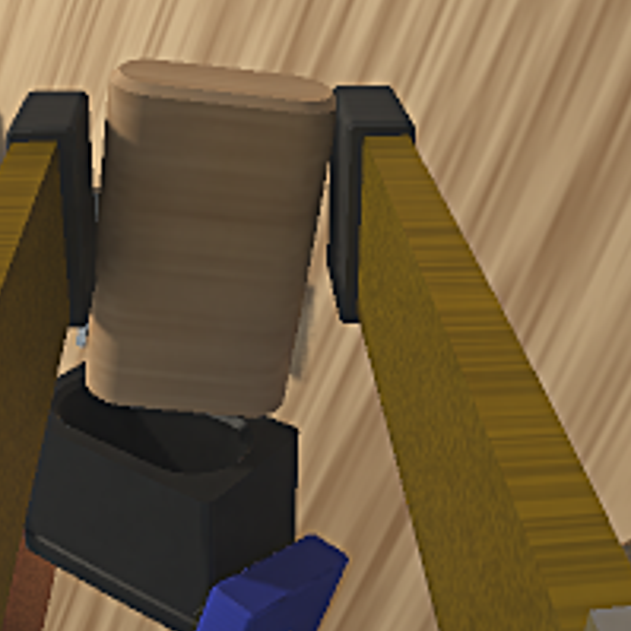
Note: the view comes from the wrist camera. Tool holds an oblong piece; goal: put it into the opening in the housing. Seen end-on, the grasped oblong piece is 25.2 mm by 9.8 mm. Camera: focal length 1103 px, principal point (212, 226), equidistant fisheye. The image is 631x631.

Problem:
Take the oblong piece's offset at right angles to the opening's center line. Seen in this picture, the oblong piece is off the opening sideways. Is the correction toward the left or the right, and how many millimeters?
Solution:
Toward the left, 5 mm
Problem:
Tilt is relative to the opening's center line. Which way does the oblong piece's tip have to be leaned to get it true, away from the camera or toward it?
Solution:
Toward
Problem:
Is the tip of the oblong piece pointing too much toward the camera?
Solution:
No
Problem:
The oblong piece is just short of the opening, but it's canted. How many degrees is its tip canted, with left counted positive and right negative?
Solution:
+7°
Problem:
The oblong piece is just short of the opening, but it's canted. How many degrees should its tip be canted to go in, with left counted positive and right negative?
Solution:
-7°
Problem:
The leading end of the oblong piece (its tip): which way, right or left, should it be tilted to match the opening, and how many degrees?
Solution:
Right, 7°
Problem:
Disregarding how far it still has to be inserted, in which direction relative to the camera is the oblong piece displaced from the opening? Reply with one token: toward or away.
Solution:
toward
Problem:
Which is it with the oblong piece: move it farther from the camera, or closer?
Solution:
Move it farther from the camera, 5 mm.
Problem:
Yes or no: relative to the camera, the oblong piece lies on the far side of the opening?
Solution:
No
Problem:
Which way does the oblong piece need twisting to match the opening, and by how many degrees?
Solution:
Clockwise, 38°
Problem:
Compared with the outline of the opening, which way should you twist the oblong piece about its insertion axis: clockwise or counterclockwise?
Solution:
Twist it clockwise.
